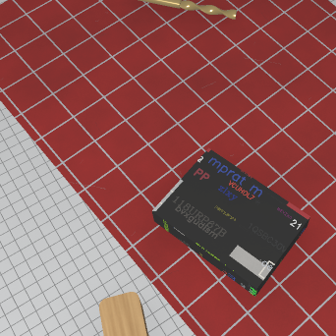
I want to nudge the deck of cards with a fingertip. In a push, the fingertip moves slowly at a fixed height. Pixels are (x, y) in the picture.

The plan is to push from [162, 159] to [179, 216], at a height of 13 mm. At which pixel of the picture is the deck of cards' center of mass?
[231, 219]

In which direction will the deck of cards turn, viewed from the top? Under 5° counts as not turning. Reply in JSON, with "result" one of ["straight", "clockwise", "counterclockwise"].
{"result": "counterclockwise"}
